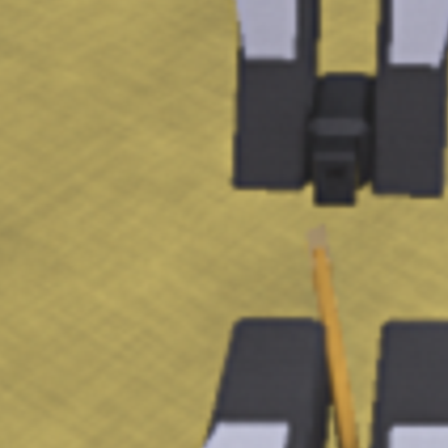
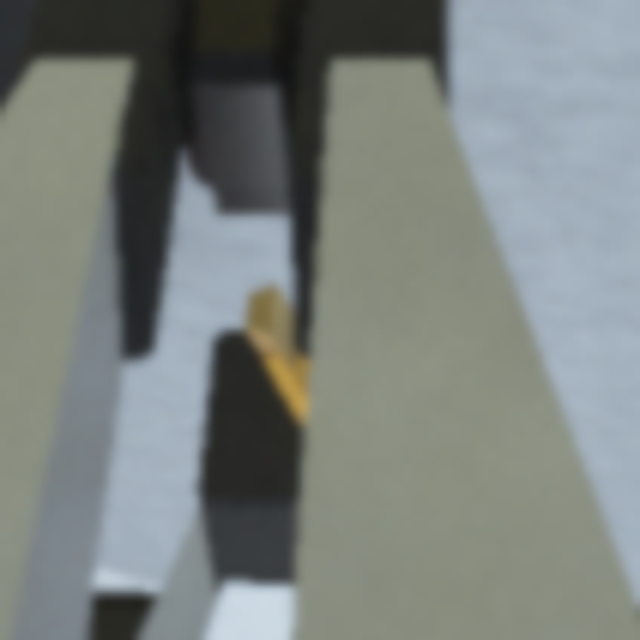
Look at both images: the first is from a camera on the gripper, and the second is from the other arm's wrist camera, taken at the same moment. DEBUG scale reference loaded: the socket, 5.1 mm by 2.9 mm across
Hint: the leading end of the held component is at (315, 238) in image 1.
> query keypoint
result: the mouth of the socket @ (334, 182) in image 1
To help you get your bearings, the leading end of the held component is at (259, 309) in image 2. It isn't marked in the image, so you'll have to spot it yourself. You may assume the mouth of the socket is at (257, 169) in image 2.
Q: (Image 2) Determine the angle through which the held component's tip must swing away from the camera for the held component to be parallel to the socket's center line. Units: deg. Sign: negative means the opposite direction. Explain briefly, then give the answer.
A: Tip at (259, 309)
10 mm back along its center line: (288, 352)
If it were straight, that would be at (265, 363)
The difference has a component of 5.7 px away from the camera
At about 11.61 px/mm, that's 5.7 / 11.61 = 0.5 mm
Its tail end leans asin(0.5 / 10) = 3° that way, so its tip points towards the camera
Answer: +3
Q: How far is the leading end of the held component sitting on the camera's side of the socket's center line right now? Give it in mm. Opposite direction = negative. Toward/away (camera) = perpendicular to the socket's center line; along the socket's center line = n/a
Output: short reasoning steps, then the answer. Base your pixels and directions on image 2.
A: Image 2: tip at (259, 309), socket at (257, 169)
Image 1: tip at (315, 238), socket at (334, 182)
Let g be the gap along the axis, d the offset away from image 2's camera, and s the offset to the right in image 2
s ≈ -1.2 mm
In image 2 it looks 10.8 mm out along the axis: 0.47 g - 0.88 d - 0.01 s = 10.8
In image 1 it looks 7.2 mm out along the axis: 0.5 g + 0.87 d + 0.03 s = 7.2
Solving: g = 18.6 mm, d = -2.3 mm
Answer: +2.3
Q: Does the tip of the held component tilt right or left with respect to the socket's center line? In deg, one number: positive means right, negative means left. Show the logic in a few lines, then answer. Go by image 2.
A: Tip at (259, 309)
10 mm back along its center line: (288, 352)
If it were straight, that would be at (265, 363)
The difference has a component of 23.4 px right
At about 11.84 px/mm, that's 23.4 / 11.84 = 2.0 mm
Its tail end leans asin(2.0 / 10) = 12° that way, so its tip points left
Answer: -12
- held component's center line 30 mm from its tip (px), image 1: (341, 405)
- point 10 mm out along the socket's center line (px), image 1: (327, 220)
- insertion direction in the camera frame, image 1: [0.02, -0.33, 0.94]
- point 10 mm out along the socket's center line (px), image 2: (264, 230)
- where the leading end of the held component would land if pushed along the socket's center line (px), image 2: (245, 199)
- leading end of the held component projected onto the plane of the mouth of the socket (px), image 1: (328, 165)
